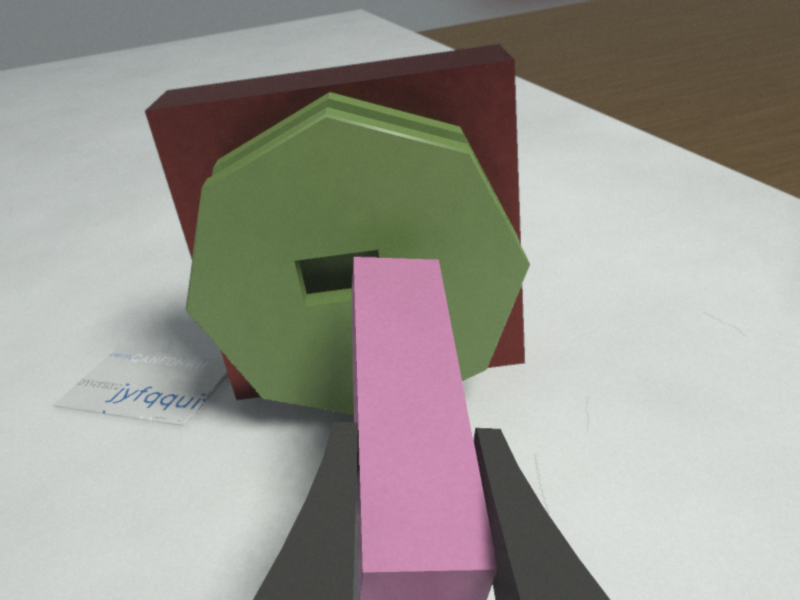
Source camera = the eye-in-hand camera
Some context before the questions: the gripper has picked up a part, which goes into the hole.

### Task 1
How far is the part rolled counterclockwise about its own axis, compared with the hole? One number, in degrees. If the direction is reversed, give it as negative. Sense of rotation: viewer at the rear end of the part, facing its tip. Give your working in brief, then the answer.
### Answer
Across its tip, its midline runs from (352, 277) to (435, 280)
Matched to the hole, that would run from (353, 284) to (435, 273)
So it's rolled about 12° clockwise
Answer: -12

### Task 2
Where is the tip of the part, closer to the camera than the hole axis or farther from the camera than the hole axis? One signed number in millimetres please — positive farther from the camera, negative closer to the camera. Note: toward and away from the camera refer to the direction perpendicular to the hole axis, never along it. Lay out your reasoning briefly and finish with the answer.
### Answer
Tip at (394, 278), hole at (340, 278)
Gap along the axis ≈ 7.3 mm
Pushed straight in, it lands at (392, 259)
Its miss has a component of 18.4 px closer to the camera
Scale that way ≈ 4.83 px/mm
Offset = 18.4 / 4.83 = 3.8 mm
Answer: -3.8

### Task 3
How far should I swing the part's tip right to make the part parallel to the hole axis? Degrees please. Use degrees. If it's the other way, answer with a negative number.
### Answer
2

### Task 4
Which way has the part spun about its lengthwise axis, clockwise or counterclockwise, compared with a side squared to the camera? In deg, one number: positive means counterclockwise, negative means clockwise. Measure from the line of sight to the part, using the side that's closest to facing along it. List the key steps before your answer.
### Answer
Across its tip, its midline runs from (352, 277) to (435, 280)
Square to the camera, that would run from (352, 283) to (435, 274)
So it's rolled about 10° clockwise
Answer: -10

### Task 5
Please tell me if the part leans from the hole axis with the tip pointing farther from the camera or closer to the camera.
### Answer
closer

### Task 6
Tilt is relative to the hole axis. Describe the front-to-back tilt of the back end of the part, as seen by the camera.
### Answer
Leaning away from the camera
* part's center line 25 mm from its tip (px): (405, 385)
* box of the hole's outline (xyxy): [294, 249, 385, 306]
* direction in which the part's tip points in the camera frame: [-0.07, -0.64, 0.76]
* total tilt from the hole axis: 10°
